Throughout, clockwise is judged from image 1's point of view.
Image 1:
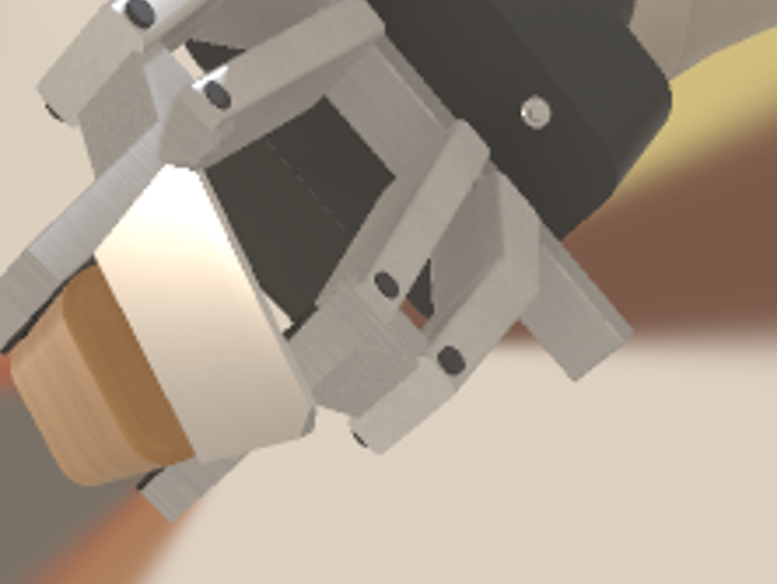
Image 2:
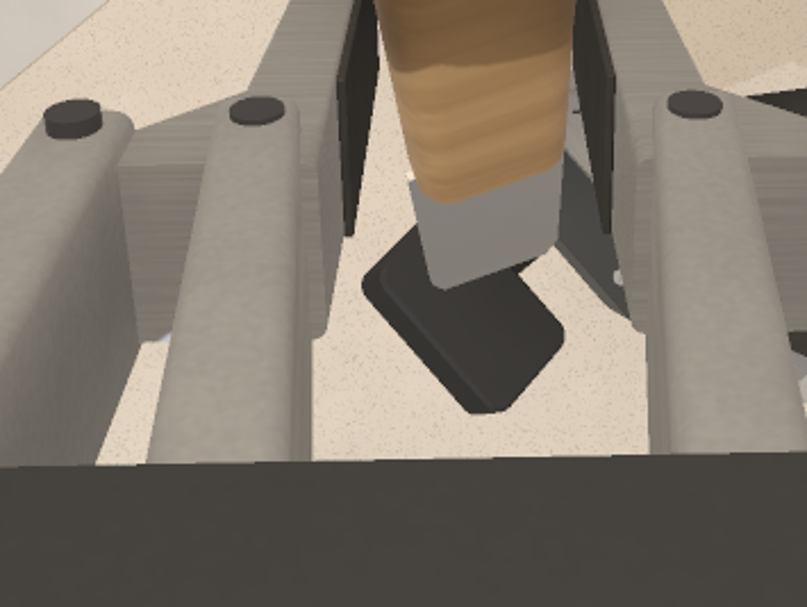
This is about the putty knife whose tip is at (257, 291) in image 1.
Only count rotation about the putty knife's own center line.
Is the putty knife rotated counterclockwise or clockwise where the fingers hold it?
clockwise

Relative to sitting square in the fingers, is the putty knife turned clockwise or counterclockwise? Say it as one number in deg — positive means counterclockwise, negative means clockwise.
-18.5
